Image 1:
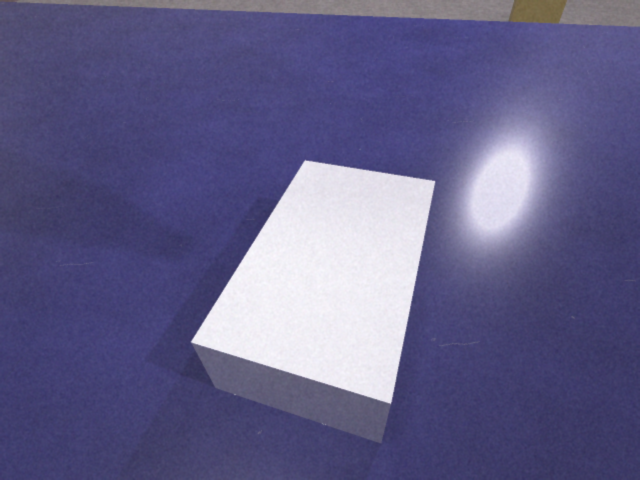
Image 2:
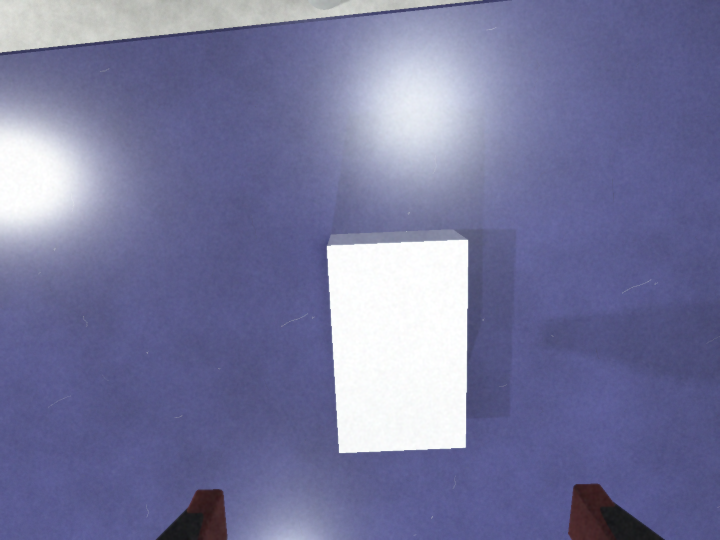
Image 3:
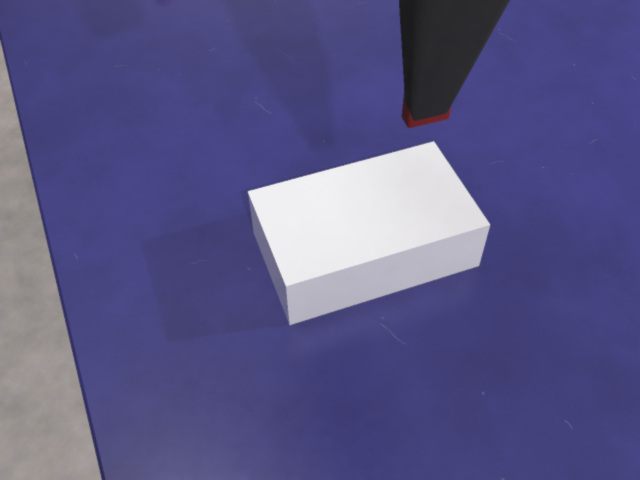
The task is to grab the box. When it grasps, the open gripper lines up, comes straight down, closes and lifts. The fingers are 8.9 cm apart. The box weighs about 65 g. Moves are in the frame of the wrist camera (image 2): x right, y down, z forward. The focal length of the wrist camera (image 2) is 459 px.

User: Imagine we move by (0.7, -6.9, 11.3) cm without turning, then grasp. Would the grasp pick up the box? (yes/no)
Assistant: yes

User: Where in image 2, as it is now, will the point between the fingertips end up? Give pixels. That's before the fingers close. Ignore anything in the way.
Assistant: (393, 257)

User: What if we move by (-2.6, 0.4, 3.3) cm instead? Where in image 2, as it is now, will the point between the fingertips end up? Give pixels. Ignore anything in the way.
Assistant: (312, 470)

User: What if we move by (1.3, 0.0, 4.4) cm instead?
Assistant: (424, 446)

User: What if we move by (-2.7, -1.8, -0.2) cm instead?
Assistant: (292, 445)

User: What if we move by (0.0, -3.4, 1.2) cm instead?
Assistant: (396, 371)

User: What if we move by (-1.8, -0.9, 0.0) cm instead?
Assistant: (327, 478)

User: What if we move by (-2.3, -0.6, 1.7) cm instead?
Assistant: (317, 461)
